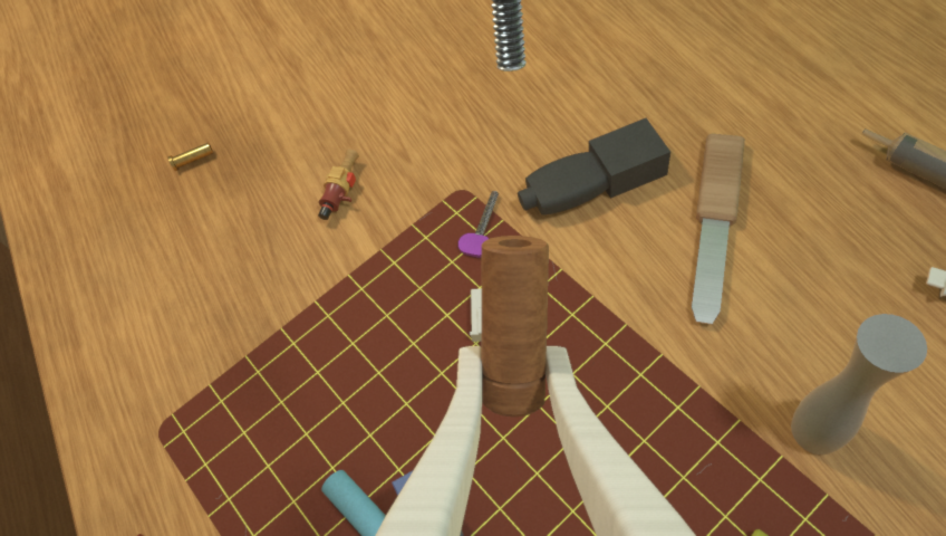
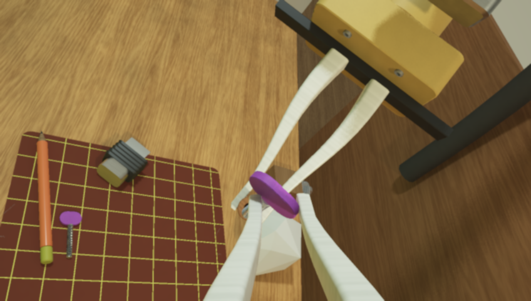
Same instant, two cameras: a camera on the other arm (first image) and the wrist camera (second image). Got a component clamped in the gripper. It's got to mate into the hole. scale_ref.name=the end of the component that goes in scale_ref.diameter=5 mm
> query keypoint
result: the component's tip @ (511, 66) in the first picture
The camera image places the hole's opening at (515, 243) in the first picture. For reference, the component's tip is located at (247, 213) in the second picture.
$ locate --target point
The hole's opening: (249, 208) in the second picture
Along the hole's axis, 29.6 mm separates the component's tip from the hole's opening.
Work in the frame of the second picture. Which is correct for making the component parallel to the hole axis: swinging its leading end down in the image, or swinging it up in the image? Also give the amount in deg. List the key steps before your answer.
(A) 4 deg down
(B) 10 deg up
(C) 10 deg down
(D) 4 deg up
Leading end at (247, 213)
30 mm back along its center line: (266, 200)
If it were straight, that would be at (244, 215)
The difference has a component of 14.6 px up in the image
At about 2.91 px/mm, that's 14.6 / 2.91 = 5.0 mm
Its rear end leans asin(5.0 / 30) = 10° that way, so its leading end points down in the image
Answer: B
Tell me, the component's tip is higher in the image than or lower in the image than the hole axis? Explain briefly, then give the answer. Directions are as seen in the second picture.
Leading end at (247, 213), hole at (249, 208)
Gap along the axis ≈ 29.6 mm
Pushed straight in, it lands at (249, 211)
Its miss has a component of 2.9 px down in the image
Scale that way ≈ 2.06 px/mm
Offset = 2.9 / 2.06 = 1.4 mm
Answer: Lower
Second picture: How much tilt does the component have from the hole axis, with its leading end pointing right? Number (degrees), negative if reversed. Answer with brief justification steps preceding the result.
Leading end at (247, 213)
30 mm back along its center line: (266, 200)
If it were straight, that would be at (244, 215)
The difference has a component of 22.1 px right
At about 2.88 px/mm, that's 22.1 / 2.88 = 7.7 mm
Its rear end leans asin(7.7 / 30) = 15° that way, so its leading end points left
Answer: -15
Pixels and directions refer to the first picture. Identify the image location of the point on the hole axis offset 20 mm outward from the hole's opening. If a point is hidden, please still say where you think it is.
(516, 126)
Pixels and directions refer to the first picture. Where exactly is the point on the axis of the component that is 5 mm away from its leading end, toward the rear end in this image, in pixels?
(509, 36)
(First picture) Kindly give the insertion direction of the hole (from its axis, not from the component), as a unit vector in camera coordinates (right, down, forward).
[0.00, 0.96, 0.29]
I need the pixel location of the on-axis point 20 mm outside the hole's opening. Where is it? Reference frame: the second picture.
(248, 209)
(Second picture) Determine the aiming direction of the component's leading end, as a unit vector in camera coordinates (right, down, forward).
[-0.27, 0.28, 0.92]
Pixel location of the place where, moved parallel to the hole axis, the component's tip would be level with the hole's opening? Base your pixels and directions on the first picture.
(509, 241)
